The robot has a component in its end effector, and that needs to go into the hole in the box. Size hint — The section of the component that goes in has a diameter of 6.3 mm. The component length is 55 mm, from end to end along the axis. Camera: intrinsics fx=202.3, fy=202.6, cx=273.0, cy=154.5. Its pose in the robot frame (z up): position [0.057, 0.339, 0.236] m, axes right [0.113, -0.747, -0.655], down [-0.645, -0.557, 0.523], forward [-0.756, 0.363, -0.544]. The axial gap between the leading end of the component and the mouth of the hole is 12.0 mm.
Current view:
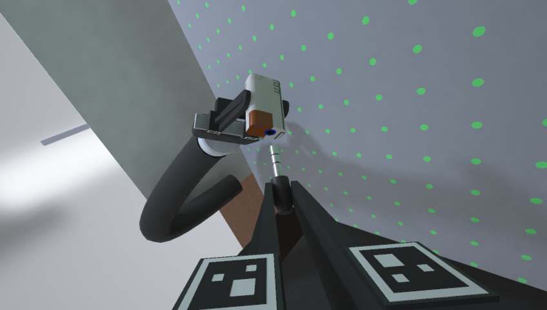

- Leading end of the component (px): (273, 146)
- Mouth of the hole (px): (270, 132)
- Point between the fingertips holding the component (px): (281, 190)
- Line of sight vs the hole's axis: 60°
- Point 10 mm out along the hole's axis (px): (270, 143)
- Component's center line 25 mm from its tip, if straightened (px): (275, 175)
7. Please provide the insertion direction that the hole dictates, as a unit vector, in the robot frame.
[0.28, 0.71, -0.65]
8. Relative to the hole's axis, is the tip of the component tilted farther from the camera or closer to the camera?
Farther
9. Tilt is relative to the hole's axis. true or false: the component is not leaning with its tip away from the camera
false
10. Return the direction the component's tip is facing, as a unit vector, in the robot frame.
[0.13, 0.77, -0.63]
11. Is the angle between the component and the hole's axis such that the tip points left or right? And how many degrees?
5° left
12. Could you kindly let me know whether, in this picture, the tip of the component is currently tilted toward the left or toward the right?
The tip is tilted toward the left.
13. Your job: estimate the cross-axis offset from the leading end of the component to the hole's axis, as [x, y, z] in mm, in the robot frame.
[1.1, 1.1, 1.7]
